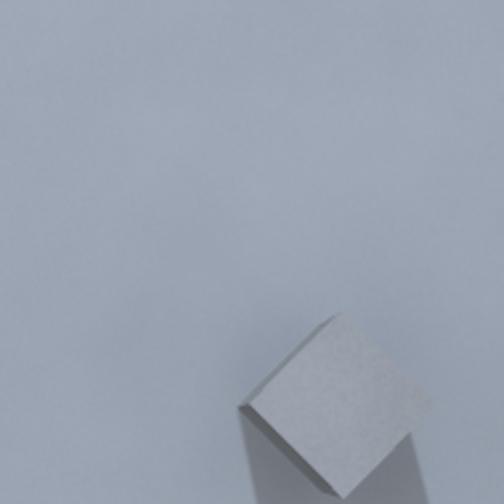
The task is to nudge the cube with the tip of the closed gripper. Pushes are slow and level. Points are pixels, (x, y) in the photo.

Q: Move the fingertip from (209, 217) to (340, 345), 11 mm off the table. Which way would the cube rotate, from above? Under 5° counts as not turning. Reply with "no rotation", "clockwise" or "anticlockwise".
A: clockwise
